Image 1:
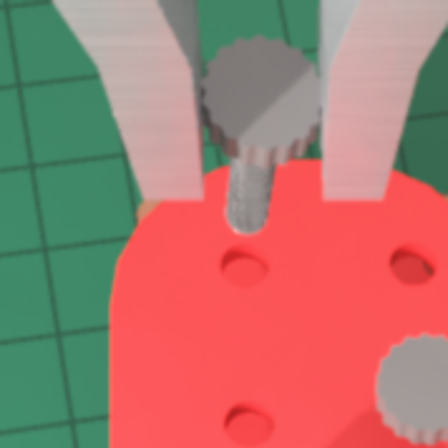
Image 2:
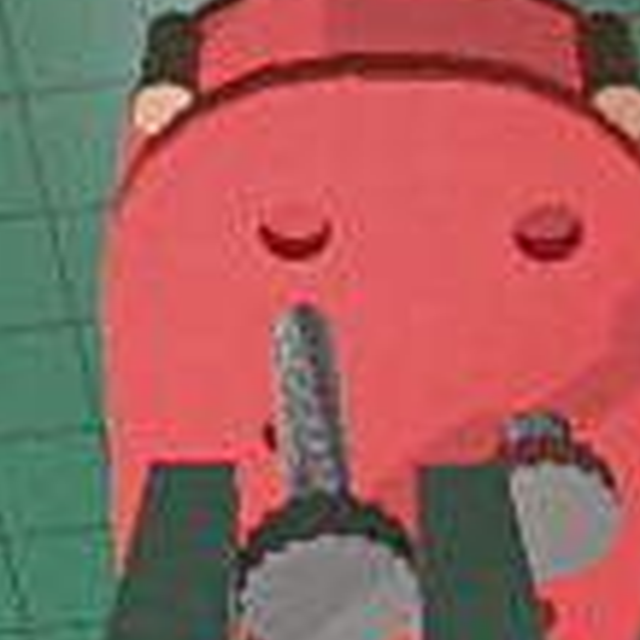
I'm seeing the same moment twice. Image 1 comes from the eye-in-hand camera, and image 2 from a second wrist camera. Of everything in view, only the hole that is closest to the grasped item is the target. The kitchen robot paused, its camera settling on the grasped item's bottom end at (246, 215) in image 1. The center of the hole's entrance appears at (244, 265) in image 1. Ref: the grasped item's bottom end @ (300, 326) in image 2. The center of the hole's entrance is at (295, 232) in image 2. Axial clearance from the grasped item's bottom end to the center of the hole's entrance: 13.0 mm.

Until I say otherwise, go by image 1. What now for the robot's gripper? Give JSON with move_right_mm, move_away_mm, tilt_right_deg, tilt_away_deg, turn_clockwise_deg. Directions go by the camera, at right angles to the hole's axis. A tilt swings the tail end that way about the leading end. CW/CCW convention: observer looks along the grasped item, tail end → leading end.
{"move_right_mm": -0.6, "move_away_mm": 0.3, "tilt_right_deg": -4, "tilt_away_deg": 5, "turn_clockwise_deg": 0}
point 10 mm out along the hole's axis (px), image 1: (242, 225)
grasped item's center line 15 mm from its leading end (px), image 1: (254, 156)
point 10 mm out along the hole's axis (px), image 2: (293, 301)
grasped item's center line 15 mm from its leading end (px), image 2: (314, 458)
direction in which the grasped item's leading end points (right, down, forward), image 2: [-0.06, -0.58, 0.82]
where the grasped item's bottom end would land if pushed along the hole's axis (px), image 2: (302, 235)
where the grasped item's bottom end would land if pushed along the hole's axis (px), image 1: (249, 268)
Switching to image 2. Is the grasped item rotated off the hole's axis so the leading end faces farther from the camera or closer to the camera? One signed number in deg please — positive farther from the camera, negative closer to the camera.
-4
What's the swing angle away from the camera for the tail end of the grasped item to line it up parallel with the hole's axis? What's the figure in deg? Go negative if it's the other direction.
-4
